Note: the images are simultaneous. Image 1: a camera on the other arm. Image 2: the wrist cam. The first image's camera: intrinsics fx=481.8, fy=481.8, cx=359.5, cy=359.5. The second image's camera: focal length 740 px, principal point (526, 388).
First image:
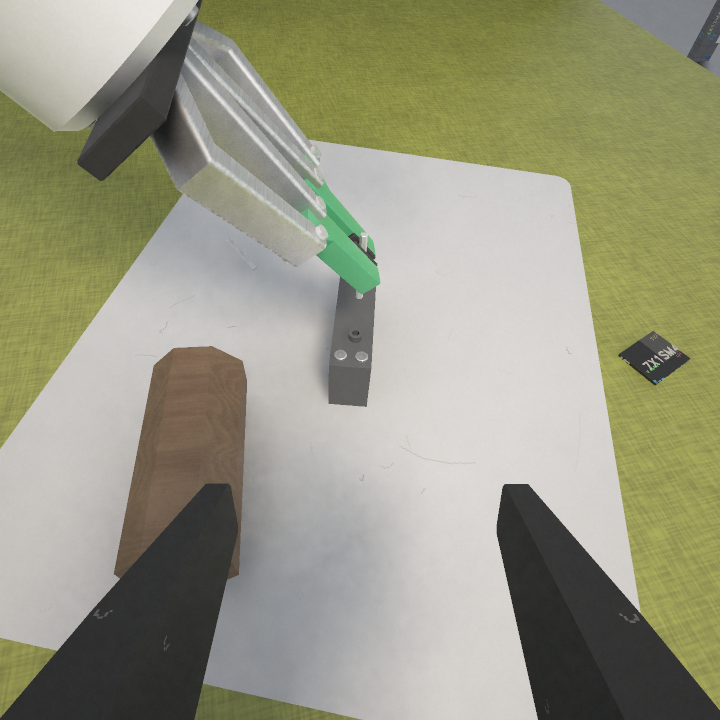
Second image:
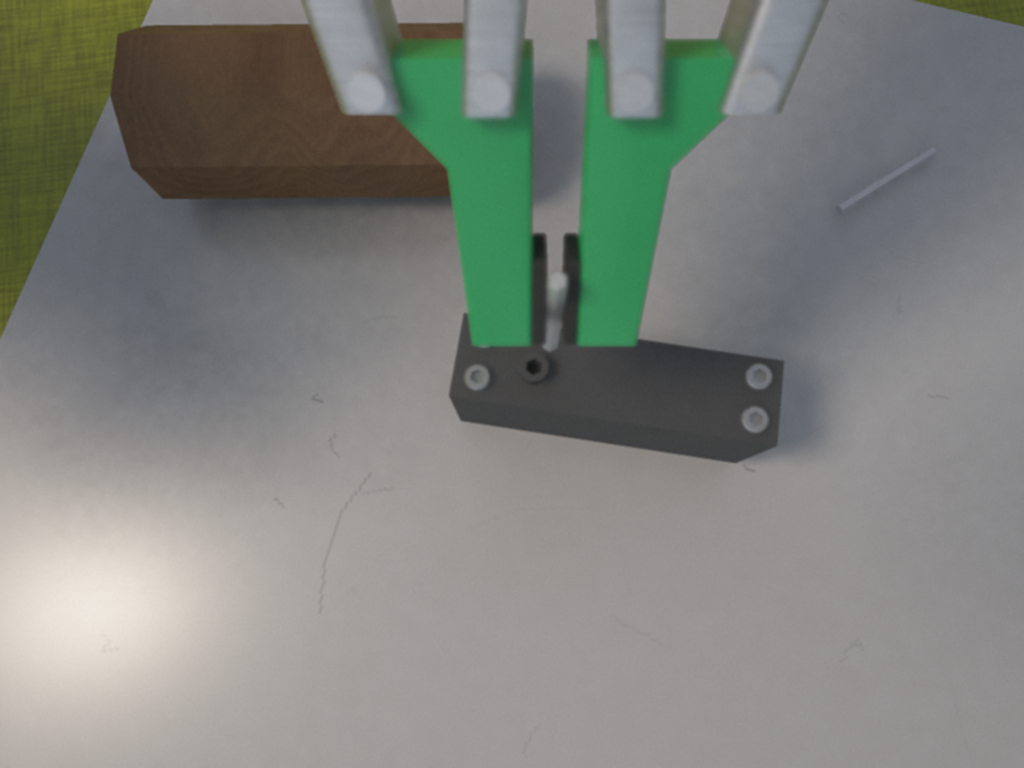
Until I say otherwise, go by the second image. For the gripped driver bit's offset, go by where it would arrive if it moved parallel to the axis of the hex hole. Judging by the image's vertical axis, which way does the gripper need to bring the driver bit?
Up
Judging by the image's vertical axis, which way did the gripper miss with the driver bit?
Down
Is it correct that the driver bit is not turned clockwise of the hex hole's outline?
Yes
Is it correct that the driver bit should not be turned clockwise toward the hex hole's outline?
No
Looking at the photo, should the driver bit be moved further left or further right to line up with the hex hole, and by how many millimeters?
Further left, 2.7 mm
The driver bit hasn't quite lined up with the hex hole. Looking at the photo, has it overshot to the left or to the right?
It has overshot to the right.
